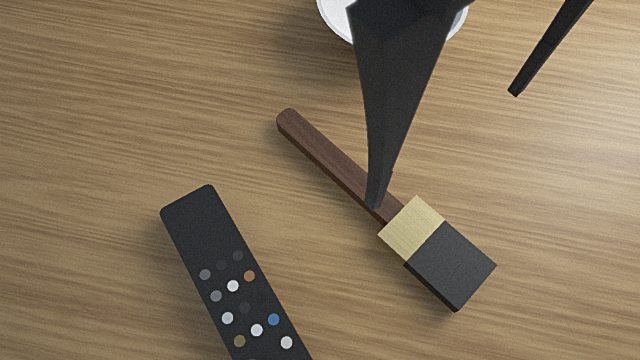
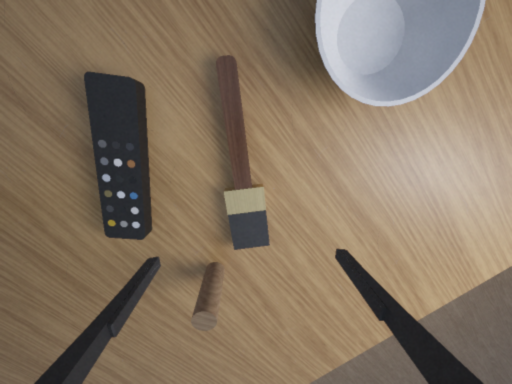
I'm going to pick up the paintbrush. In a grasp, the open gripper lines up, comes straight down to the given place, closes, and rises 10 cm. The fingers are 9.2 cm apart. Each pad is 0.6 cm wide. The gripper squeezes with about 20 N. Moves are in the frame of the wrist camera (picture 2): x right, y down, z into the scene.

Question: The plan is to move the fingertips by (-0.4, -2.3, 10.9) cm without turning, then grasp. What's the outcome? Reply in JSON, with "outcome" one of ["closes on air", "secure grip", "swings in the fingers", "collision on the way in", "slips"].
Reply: {"outcome": "secure grip"}

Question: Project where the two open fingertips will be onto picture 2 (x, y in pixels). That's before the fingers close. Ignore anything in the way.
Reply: (206, 203) and (291, 200)

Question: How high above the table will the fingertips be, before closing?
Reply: 0.7 cm

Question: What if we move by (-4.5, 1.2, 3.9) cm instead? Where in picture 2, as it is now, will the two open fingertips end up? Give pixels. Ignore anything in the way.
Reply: (125, 258) and (253, 253)

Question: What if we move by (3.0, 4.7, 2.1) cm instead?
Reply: (224, 324) and (368, 315)

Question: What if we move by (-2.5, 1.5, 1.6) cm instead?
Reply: (130, 277) and (283, 269)

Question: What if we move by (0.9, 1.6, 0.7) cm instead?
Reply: (183, 284) and (345, 276)

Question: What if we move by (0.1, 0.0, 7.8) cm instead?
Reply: (203, 230) and (302, 226)

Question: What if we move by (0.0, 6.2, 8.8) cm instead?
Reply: (204, 292) and (299, 287)

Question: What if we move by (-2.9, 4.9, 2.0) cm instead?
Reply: (129, 329) and (277, 320)

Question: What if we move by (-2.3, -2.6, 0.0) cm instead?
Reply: (116, 210) and (292, 204)
